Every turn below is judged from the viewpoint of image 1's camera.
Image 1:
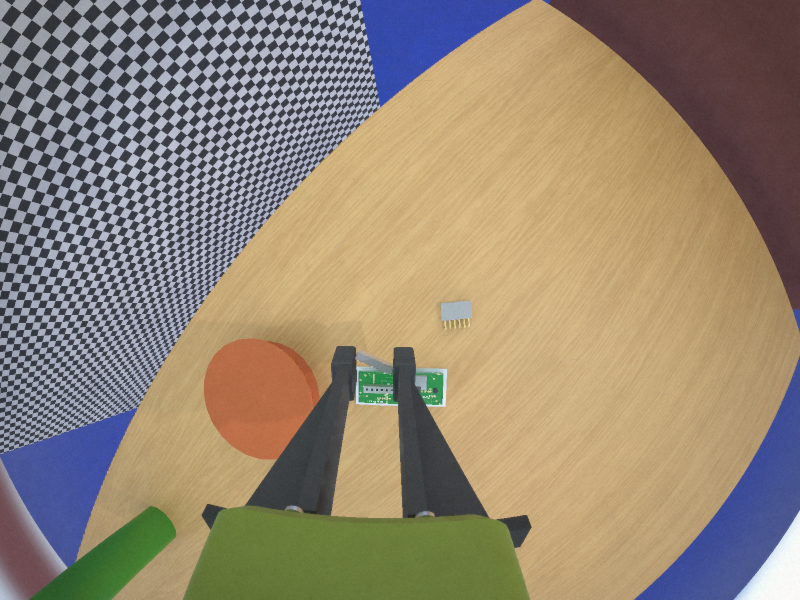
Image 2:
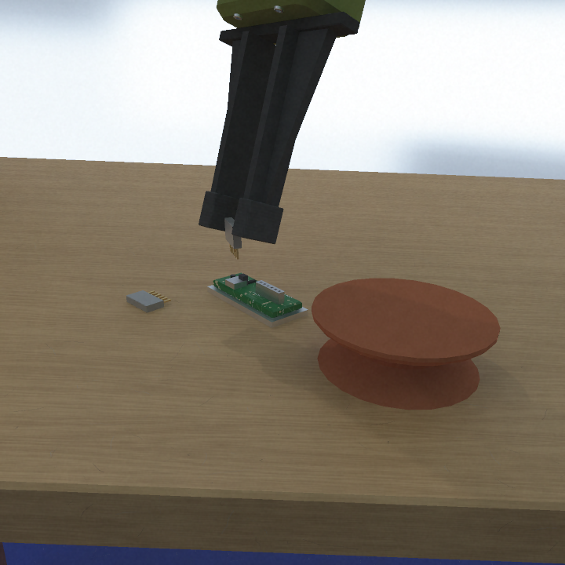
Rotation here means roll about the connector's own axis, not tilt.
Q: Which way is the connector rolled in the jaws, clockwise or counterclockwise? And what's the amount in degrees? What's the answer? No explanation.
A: clockwise, 24 deg

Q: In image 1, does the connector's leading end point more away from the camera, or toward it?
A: away
